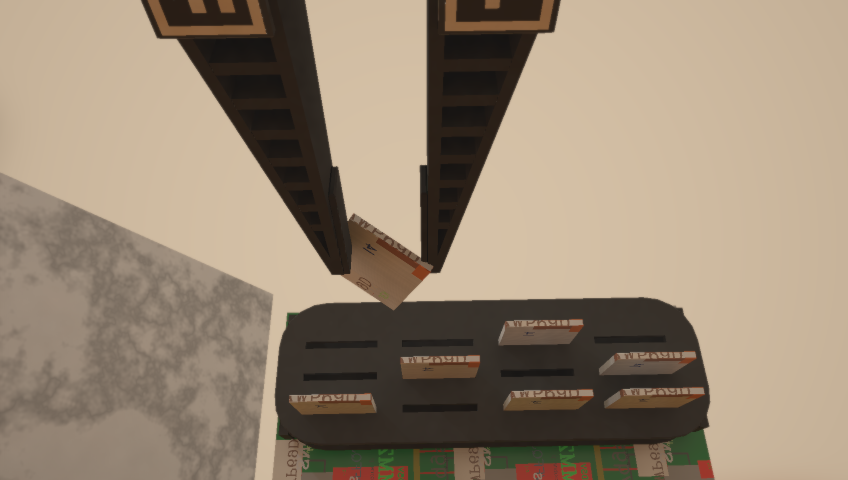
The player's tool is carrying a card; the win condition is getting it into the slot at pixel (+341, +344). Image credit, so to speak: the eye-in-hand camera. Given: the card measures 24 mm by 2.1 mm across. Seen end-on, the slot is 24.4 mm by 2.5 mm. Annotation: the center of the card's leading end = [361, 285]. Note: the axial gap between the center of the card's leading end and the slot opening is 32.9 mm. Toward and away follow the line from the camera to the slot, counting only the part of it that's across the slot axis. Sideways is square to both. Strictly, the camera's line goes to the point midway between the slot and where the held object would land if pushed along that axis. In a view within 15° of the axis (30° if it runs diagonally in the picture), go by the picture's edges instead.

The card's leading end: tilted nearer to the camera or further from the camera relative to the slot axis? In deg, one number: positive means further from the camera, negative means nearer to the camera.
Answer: 9
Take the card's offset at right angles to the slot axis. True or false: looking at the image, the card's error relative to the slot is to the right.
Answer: True
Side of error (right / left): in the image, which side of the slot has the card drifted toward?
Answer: Right
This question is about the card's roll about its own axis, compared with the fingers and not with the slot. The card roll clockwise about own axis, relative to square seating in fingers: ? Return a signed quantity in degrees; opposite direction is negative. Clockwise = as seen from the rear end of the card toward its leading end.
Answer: 30
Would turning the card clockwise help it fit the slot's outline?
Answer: No.
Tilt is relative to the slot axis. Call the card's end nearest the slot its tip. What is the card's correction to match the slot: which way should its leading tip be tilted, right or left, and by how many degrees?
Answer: Right, 17 degrees
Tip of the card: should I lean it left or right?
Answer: Right.
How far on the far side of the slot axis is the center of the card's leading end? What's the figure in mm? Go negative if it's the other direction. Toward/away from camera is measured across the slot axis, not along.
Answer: 4
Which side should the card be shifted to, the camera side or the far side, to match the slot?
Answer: The camera side, 4 mm.
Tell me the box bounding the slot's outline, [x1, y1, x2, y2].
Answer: [305, 340, 377, 348]
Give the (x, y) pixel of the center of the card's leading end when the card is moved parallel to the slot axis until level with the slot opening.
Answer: [370, 321]
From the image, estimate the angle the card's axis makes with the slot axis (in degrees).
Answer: 19 degrees
